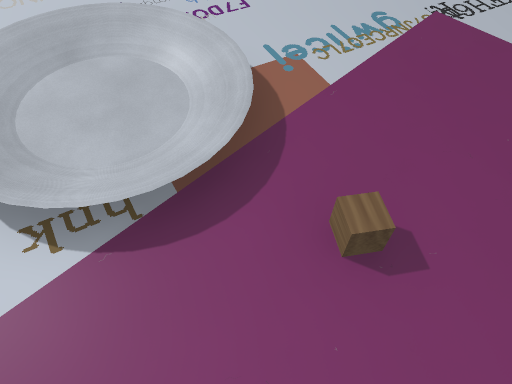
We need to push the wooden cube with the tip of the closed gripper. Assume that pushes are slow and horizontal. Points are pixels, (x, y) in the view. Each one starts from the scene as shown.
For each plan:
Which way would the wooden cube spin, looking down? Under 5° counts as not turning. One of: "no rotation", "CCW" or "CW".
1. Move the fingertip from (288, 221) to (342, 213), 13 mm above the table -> CW
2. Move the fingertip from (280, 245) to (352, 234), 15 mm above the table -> CCW
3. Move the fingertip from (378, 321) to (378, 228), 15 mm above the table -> CCW
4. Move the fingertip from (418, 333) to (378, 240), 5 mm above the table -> CCW
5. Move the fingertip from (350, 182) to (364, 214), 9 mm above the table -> CW
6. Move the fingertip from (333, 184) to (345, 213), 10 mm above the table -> CCW
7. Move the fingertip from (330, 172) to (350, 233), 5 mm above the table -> CCW
